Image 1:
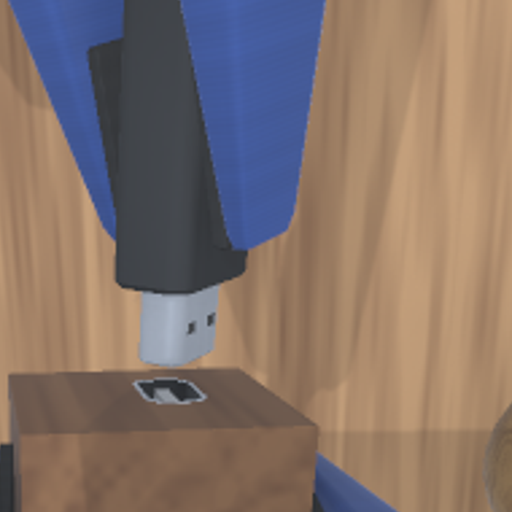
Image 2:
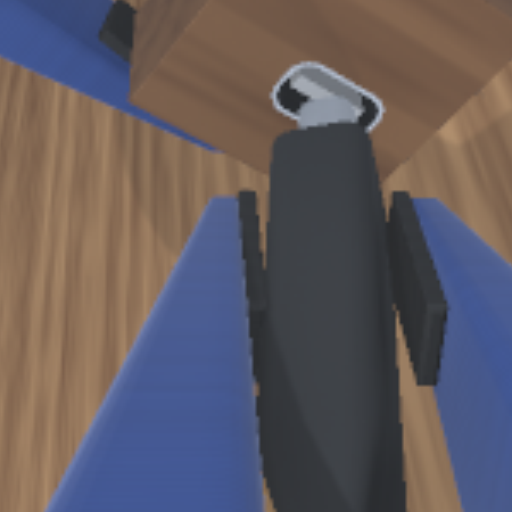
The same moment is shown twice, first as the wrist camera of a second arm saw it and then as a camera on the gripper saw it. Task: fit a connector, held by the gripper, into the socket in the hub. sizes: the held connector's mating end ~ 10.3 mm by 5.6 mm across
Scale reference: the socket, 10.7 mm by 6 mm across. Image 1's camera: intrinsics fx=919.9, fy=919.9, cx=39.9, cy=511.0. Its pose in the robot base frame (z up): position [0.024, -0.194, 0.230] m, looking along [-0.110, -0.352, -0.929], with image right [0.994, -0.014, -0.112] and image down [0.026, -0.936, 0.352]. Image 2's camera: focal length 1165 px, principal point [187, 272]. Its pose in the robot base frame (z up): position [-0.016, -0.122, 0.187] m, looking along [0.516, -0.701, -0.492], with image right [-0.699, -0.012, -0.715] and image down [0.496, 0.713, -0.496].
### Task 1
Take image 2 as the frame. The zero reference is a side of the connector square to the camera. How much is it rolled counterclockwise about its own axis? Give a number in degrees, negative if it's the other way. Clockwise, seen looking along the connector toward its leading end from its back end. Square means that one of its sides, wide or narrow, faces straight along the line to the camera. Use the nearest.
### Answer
10.4

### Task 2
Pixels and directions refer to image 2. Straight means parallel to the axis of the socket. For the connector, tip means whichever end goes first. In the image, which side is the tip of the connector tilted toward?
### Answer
Right

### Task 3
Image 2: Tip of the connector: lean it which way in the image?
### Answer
Left

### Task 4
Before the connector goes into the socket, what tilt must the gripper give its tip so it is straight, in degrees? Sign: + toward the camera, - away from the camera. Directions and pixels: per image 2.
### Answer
+3.4°

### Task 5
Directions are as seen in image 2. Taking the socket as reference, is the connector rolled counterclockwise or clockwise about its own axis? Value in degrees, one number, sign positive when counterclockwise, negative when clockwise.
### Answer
-40.7

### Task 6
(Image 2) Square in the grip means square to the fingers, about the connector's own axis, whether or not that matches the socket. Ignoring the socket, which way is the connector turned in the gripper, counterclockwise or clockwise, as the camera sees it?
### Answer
It's turned counterclockwise in the gripper.

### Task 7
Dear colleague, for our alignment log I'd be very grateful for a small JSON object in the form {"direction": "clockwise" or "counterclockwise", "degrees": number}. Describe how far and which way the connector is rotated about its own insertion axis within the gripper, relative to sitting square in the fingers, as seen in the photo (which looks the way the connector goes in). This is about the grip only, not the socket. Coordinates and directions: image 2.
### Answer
{"direction": "counterclockwise", "degrees": 15.8}

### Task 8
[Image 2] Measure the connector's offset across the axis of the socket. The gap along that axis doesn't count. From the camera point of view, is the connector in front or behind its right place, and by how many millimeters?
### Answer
Behind, 1.5 mm

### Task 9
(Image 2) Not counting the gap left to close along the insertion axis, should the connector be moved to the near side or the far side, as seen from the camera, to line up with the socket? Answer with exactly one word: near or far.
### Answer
near

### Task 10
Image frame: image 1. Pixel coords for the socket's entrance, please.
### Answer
[168, 390]

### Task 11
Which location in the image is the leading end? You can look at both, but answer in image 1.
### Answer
[176, 355]

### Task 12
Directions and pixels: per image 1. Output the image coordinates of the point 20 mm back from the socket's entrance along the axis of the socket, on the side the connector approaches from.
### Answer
[175, 205]

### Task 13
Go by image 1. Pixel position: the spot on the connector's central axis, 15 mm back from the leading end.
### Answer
[185, 217]

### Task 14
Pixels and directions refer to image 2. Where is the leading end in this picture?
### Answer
[332, 138]

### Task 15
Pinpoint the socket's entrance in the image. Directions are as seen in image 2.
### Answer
[327, 103]

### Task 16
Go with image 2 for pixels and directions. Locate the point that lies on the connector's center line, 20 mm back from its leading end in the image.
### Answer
[332, 273]

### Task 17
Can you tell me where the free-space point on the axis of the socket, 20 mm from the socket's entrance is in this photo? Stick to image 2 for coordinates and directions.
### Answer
[344, 239]

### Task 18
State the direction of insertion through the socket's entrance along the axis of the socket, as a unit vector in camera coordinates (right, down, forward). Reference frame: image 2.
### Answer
[0.01, -0.72, 0.70]

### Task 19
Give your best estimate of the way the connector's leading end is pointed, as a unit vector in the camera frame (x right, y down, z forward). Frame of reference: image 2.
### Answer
[0.09, -0.68, 0.73]

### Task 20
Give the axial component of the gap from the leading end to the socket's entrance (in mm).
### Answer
3.8 mm

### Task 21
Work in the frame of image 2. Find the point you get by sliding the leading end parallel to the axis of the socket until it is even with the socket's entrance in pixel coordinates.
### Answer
[329, 114]

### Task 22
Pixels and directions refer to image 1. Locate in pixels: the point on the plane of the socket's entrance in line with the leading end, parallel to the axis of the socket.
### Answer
[175, 388]
